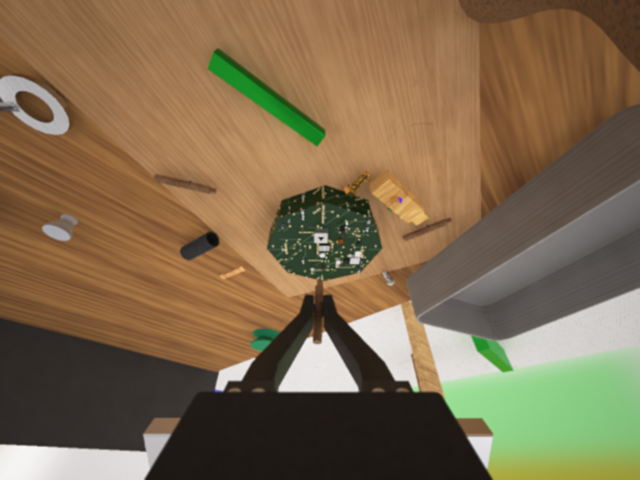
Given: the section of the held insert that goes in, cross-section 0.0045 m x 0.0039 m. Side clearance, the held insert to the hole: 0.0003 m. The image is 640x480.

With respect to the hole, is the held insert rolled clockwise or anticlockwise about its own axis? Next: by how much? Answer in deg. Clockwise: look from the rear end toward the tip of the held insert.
Can't tell exactly from this view: probably between 52 deg clockwise and 12 deg anticlockwise. A closer look or another angle would help.
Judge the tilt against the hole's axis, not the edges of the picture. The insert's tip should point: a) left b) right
a
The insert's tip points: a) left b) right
b
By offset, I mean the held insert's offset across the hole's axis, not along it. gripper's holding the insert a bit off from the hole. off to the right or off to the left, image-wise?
to the left
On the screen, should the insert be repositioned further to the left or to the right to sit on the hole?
It should be repositioned further to the right.
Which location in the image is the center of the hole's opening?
[321, 238]
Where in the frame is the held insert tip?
[319, 281]
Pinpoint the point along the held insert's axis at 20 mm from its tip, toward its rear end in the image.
[318, 305]
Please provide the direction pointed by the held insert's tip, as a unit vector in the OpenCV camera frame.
[0.04, -0.75, 0.66]
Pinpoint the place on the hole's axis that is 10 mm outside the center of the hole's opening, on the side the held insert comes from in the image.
[321, 247]
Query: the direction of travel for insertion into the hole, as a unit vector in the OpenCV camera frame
[0.00, -0.75, 0.66]
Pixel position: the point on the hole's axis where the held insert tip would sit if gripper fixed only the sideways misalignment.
[321, 280]
